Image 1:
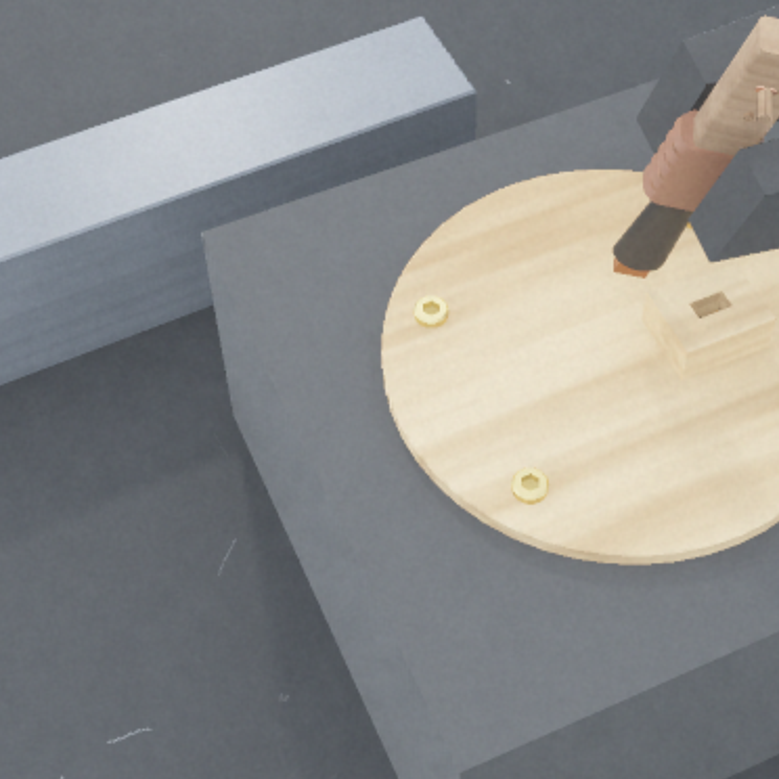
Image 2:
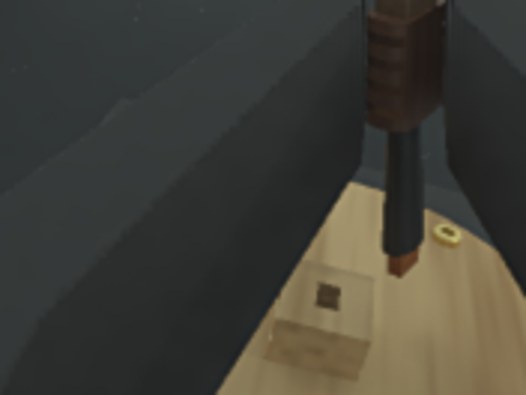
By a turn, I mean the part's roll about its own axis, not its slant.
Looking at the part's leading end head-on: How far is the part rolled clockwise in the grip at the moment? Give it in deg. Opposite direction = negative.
-30

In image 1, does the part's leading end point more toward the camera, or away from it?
away
